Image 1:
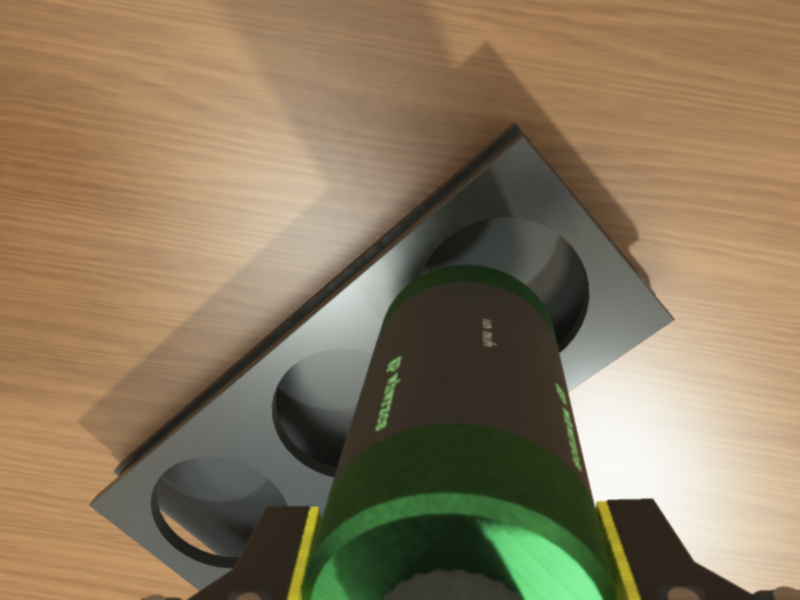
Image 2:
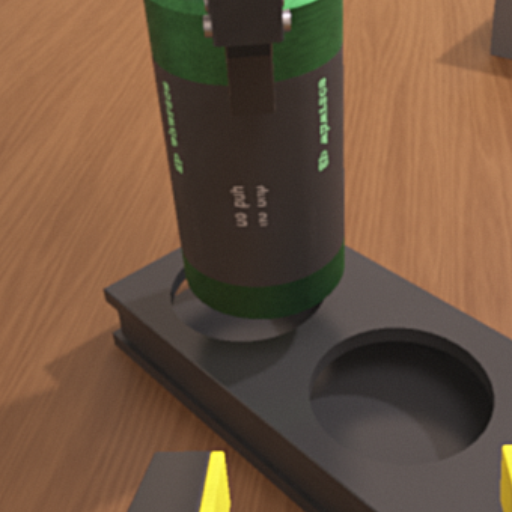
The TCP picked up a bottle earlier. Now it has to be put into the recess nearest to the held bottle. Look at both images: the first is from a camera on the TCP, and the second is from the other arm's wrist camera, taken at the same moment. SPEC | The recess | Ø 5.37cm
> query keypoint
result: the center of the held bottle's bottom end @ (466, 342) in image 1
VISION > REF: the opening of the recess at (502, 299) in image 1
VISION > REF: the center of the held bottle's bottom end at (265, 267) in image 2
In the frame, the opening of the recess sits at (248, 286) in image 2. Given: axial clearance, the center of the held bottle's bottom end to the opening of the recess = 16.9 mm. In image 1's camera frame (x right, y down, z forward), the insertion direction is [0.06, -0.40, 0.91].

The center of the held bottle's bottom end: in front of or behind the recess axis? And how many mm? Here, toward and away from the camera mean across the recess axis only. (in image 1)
5 mm behind
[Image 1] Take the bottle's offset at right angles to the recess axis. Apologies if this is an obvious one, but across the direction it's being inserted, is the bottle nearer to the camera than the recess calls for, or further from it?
further
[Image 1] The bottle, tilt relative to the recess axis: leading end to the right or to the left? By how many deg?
3° right
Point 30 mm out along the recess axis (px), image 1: (510, 343)
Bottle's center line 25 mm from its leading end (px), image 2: (260, 205)
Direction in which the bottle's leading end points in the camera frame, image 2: [0.04, 0.81, 0.58]
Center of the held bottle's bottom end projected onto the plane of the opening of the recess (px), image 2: (268, 308)
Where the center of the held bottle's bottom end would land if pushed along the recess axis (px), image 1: (464, 318)
